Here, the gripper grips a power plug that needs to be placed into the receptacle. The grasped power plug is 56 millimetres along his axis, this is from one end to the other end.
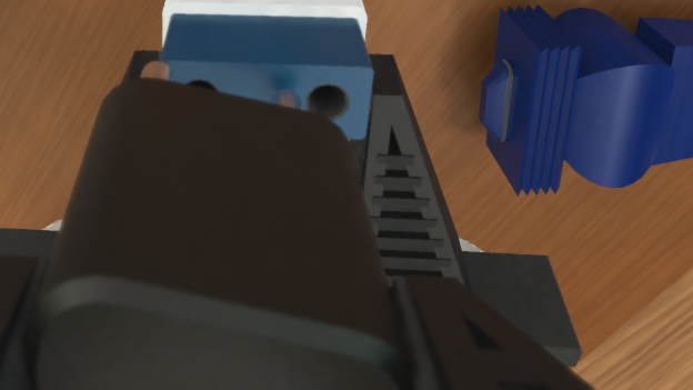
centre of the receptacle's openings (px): [262, 100]
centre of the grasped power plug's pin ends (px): [221, 87]
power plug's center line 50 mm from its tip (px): [215, 341]
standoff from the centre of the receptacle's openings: 3.2 mm
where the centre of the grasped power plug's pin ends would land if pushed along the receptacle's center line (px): [222, 77]

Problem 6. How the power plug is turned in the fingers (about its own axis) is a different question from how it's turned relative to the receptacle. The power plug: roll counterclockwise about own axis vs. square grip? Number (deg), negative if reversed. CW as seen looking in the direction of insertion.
-12

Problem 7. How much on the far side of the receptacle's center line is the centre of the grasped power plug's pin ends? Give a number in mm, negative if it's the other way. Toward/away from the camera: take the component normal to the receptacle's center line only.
-3.7

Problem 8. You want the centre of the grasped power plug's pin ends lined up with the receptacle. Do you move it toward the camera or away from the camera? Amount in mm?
away, 3.7 mm

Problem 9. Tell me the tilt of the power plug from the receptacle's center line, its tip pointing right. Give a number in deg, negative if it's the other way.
-2

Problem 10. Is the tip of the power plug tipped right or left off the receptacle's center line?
left

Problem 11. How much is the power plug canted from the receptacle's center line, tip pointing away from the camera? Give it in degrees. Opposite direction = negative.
2

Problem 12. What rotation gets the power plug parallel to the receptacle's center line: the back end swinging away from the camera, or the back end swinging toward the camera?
away

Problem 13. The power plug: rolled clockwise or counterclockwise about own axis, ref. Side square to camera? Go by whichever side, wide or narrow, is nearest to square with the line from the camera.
clockwise

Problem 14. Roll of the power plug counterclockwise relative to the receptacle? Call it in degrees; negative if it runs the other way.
-12

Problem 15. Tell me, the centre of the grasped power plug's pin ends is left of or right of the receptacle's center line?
left

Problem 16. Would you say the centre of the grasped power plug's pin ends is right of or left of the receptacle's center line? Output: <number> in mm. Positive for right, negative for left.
-6.1
